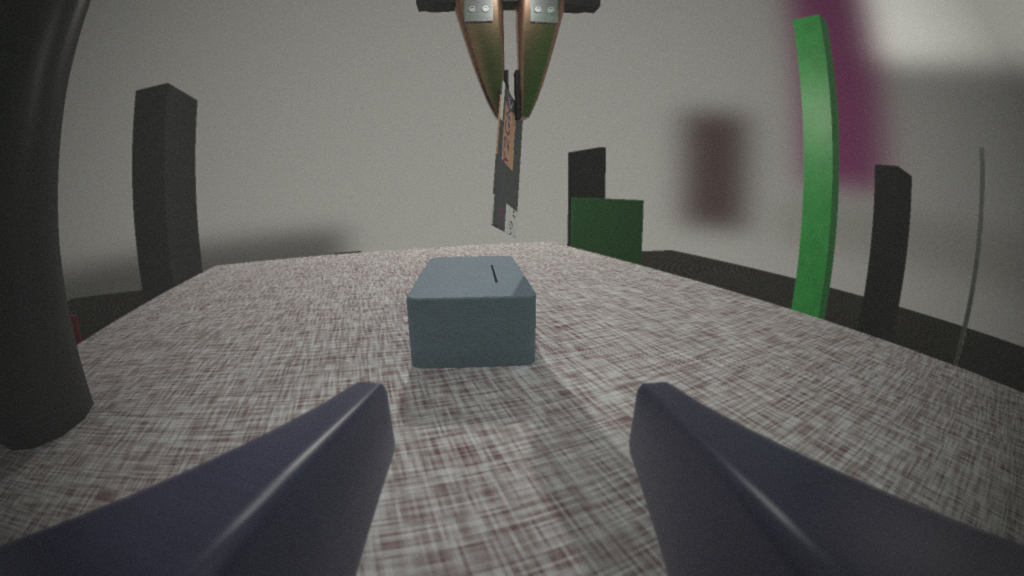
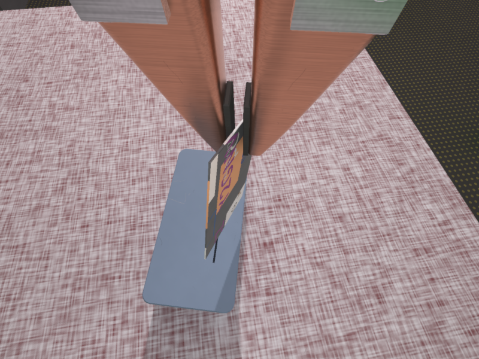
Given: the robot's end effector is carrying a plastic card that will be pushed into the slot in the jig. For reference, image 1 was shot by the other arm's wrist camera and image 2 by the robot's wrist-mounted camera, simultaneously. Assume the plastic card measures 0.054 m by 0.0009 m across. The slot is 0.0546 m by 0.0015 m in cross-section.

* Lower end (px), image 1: [504, 232]
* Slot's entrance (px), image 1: [493, 272]
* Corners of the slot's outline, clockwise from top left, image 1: [490, 265], [492, 265], [497, 282], [495, 282]
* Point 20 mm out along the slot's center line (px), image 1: [493, 240]
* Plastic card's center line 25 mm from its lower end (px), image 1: [507, 190]
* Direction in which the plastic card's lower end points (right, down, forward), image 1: [-0.06, 1.00, 0.01]
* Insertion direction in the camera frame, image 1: [0.00, 0.97, 0.23]
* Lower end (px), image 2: [225, 224]
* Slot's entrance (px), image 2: [218, 226]
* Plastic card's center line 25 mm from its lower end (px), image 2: [228, 204]
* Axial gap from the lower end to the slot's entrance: 25.6 mm
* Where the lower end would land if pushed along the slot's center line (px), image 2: [225, 234]
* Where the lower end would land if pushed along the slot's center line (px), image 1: [504, 274]
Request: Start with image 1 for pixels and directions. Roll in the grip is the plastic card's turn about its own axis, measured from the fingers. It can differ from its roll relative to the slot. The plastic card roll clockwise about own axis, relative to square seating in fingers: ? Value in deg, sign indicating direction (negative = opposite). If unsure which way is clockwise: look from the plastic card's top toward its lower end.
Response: 19
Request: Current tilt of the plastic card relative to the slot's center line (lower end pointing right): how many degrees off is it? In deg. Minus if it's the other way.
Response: -4
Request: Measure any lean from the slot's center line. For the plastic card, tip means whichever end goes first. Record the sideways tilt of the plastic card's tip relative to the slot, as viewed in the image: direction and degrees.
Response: Left, 4°
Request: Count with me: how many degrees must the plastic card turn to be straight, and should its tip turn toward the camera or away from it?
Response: 12 degrees, away from the camera.
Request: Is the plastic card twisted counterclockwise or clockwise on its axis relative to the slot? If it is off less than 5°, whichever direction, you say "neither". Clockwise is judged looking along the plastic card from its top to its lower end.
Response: Clockwise
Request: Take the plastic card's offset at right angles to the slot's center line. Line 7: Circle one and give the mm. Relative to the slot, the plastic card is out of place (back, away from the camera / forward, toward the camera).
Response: Forward, toward the camera, 5.1 mm
